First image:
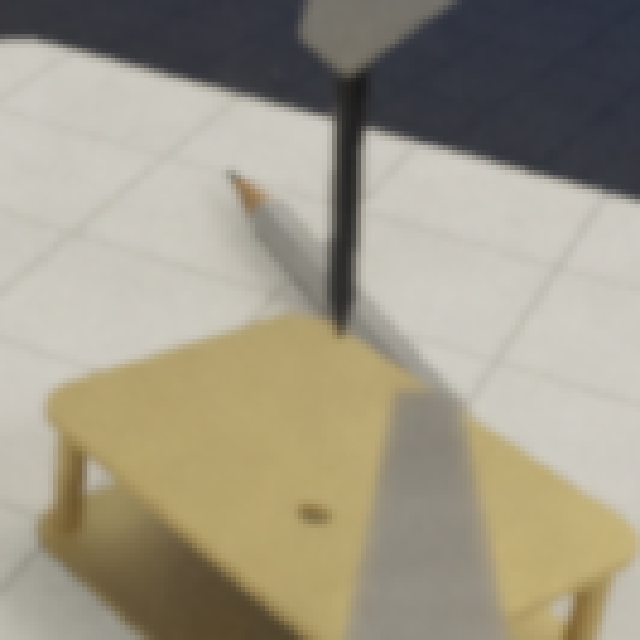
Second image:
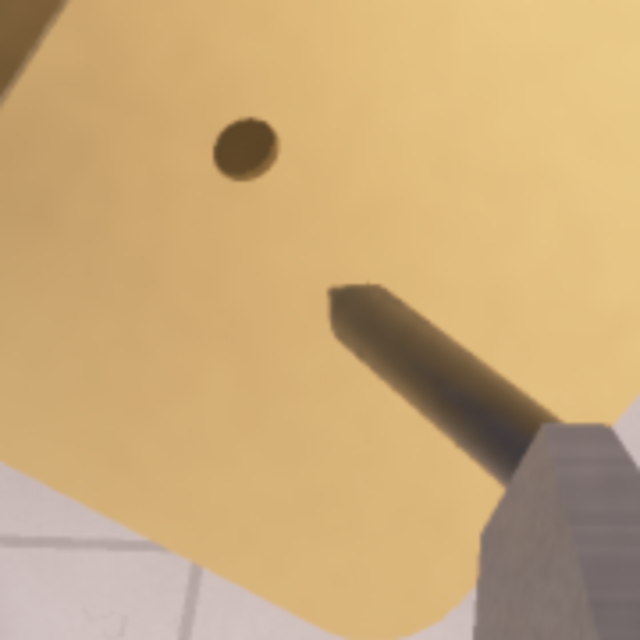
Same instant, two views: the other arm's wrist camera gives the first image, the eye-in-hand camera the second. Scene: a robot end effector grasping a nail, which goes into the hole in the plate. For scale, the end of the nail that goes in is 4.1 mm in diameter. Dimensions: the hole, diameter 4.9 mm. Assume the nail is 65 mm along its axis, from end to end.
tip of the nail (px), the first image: (340, 339)
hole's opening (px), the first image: (314, 513)
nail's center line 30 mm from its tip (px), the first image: (349, 118)
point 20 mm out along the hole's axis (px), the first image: (334, 392)
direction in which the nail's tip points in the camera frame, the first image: [0.01, 0.86, 0.51]
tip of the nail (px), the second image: (332, 290)
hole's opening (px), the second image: (246, 149)
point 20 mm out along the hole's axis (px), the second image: (319, 240)
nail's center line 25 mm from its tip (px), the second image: (488, 417)
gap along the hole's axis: 29.0 mm
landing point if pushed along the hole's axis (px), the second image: (223, 150)
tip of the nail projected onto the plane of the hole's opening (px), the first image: (310, 520)
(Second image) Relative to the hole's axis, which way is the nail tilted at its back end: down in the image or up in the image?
up
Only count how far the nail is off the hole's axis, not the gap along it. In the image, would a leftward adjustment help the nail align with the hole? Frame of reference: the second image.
No
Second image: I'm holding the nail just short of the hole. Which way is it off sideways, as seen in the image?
Left.
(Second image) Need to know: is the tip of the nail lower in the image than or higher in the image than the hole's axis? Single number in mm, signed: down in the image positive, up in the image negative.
0.1
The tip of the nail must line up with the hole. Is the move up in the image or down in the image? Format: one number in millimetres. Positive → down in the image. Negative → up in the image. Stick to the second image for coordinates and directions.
-0.1
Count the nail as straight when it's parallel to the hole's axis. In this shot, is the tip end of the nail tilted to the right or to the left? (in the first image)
It's tilted to the right.
